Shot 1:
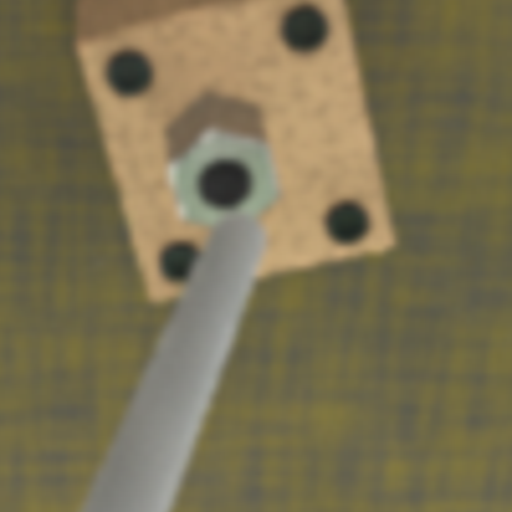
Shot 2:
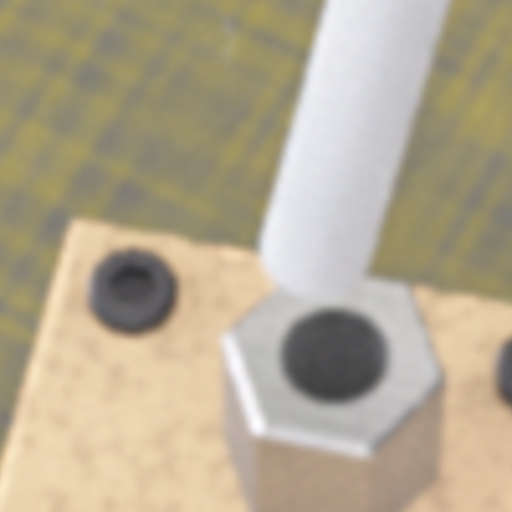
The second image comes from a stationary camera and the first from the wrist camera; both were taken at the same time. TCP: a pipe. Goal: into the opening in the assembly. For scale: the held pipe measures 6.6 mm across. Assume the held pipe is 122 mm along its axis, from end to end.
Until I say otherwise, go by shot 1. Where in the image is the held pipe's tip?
x=238, y=238
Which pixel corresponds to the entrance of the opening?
x=224, y=184
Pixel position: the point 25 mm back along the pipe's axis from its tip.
x=203, y=324
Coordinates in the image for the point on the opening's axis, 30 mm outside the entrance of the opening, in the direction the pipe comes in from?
x=243, y=296
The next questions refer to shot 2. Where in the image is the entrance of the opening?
x=335, y=355
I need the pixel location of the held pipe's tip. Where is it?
x=314, y=256
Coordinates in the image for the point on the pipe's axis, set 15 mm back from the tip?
x=361, y=95
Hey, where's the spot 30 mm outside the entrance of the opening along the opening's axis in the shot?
x=346, y=104
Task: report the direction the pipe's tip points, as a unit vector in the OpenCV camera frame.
[-0.19, 0.67, 0.72]
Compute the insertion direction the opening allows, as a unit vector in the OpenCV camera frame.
[-0.03, 0.55, 0.83]
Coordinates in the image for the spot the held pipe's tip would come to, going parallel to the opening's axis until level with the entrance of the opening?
x=310, y=356
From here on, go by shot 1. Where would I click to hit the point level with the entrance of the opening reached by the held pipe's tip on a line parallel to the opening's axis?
x=231, y=194
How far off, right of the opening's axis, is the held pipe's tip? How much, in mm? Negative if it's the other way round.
+0.5
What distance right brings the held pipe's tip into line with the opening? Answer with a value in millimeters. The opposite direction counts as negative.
-0.5
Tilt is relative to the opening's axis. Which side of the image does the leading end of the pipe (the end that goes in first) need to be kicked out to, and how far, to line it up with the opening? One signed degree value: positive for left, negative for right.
12°
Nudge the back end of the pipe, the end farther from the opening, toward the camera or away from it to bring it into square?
Away from it
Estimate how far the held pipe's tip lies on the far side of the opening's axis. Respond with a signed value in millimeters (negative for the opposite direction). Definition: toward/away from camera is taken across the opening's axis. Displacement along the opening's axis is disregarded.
+1.5
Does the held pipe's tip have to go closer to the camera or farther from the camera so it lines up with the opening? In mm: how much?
1.5 mm closer
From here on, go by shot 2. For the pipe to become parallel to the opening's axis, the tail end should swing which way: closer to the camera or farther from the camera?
Closer
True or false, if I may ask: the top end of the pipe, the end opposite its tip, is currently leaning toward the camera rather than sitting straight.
False
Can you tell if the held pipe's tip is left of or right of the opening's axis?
Left
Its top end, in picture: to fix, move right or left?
left
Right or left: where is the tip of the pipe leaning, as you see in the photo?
left
